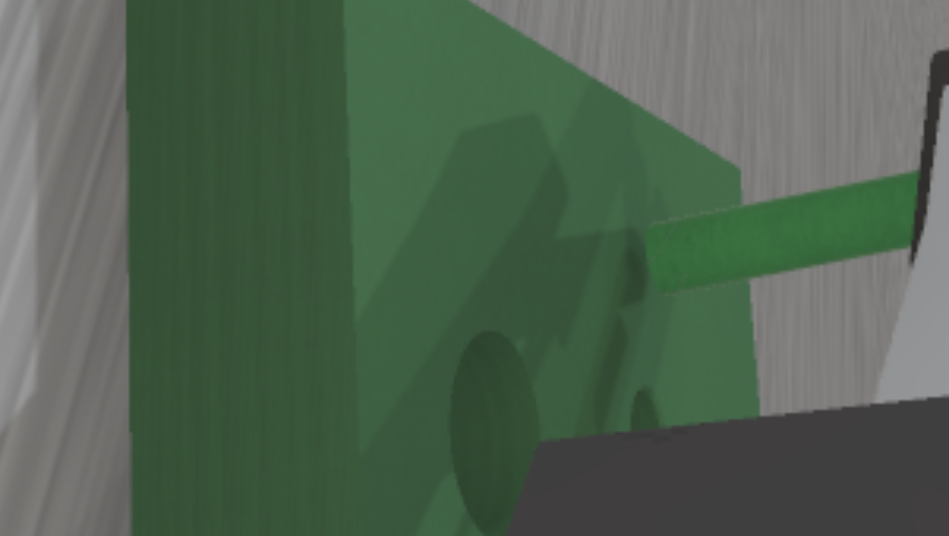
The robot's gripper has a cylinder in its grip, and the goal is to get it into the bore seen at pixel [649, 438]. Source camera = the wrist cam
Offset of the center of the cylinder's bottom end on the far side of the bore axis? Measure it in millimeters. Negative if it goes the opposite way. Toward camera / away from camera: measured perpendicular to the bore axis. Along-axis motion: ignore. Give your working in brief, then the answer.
Tip at x=659, y=259, bore at x=649, y=438
Gap along the axis ≈ 1.9 mm
Pushed straight in, it lands at x=638, y=262
Its miss has a component of 7.8 px away from the camera
Scale that way ≈ 3.84 px/mm
Offset = 7.8 / 3.84 = 2.0 mm
Final answer: +2.0

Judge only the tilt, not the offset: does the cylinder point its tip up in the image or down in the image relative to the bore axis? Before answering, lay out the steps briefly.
Tip at x=659, y=259
20 mm back along its center line: x=881, y=215
If it were straight, that would be at x=883, y=229
The difference has a component of 14.6 px up in the image
At about 11.47 px/mm, that's 14.6 / 11.47 = 1.3 mm
Its rear end leans asin(1.3 / 20) = 4° that way, so its tip points down in the image
Final answer: Down

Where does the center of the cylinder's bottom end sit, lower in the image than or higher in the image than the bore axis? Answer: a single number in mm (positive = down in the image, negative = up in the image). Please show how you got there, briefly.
Tip at x=659, y=259, bore at x=649, y=438
Gap along the axis ≈ 1.9 mm
Pushed straight in, it lands at x=638, y=262
Its miss has a component of 175.9 px up in the image
Scale that way ≈ 11.56 px/mm
Offset = 175.9 / 11.56 = 15.2 mm
Final answer: -15.2

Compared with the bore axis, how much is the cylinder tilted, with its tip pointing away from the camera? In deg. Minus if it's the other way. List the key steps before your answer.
Tip at x=659, y=259
20 mm back along its center line: x=881, y=215
If it were straight, that would be at x=883, y=229
The difference has a component of 0.5 px toward the camera
At about 2.12 px/mm, that's 0.5 / 2.12 = 0.2 mm
Its rear end leans asin(0.2 / 20) = 1° that way, so its tip points away from the camera
Final answer: +1
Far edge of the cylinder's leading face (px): x=671, y=259
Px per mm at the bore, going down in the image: 11.8
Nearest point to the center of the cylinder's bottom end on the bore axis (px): x=671, y=435
